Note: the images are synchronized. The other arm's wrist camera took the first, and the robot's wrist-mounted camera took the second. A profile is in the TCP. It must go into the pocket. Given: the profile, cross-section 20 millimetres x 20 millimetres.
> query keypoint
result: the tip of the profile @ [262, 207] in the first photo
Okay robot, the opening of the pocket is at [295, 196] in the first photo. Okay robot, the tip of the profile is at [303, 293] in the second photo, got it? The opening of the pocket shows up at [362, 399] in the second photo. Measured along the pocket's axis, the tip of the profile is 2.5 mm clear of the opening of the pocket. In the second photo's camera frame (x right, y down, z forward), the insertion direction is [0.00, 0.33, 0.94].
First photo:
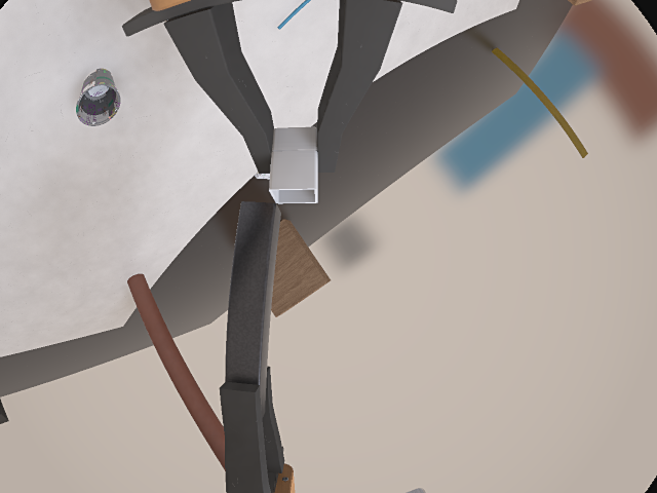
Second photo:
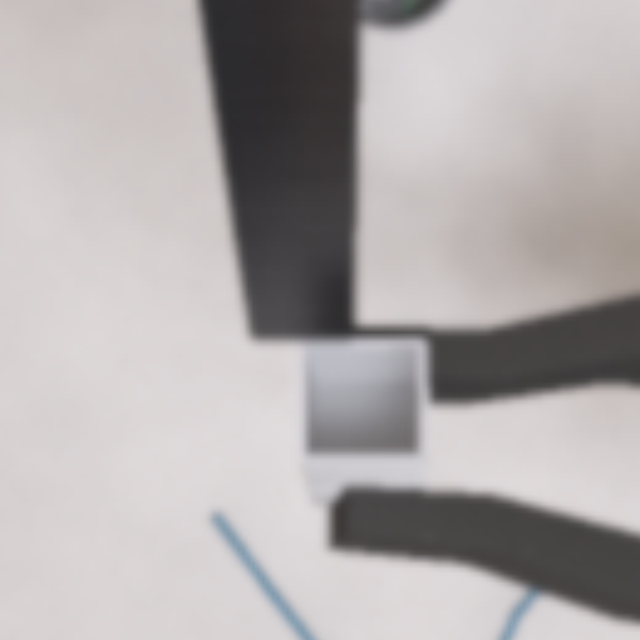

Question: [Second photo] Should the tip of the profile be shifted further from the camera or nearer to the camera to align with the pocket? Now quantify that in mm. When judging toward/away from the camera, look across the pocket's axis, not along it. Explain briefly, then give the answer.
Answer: The second photo: leading end at [303, 293], pocket at [362, 399]
The first photo: leading end at [262, 207], pocket at [295, 196]
Let g be the gap along the axis, d the offset away from the second photo's camera, and s the offset to the right in the second photo
s ≈ -8.2 mm
In the second photo it looks 20.6 mm out along the axis: 0.32 g + 0.95 d + 0.06 s = 20.6
In the first photo it looks 6.6 mm out along the axis: 0.95 g + 0.08 d - 0.31 s = 6.6
Solving: g = 2.5 mm, d = 21.4 mm
Final answer: 21.4 mm nearer

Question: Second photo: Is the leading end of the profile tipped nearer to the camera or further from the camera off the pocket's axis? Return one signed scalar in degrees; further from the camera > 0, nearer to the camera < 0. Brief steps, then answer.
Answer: Leading end at [303, 293]
50 mm back along its center line: [293, 136]
If it were straight, that would be at [279, 160]
The difference has a component of 22.8 px further from the camera
At about 5.68 px/mm, that's 22.8 / 5.68 = 4.0 mm
Its rear end leans asin(4.0 / 50) = 5° that way, so its leading end points nearer to the camera
Final answer: -5

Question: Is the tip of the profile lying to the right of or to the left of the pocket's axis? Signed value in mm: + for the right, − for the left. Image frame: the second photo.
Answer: -8.2

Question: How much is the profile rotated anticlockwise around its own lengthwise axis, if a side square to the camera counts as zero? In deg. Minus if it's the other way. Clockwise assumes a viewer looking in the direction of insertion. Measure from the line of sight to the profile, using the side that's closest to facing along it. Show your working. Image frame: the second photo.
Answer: Across its leading end, its midline runs from [250, 293] to [356, 294]
Square to the camera, that would run from [249, 297] to [356, 290]
So it's rolled about 5° clockwise
Final answer: -5
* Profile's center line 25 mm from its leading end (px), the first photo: [256, 251]
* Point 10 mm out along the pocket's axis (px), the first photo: [294, 215]
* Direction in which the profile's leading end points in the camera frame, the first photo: [0.09, -0.99, 0.13]
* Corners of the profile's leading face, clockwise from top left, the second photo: [252, 247], [357, 248], [356, 342], [247, 341]
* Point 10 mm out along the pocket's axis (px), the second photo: [361, 381]
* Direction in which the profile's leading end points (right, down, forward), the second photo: [-0.04, 0.41, 0.91]
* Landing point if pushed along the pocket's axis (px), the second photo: [304, 299]
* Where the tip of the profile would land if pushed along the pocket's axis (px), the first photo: [262, 203]

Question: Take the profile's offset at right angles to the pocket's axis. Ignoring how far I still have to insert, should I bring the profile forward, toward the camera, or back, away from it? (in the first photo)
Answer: I should bring it forward.

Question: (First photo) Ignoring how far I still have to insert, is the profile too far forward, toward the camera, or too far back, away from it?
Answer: It's too far back.
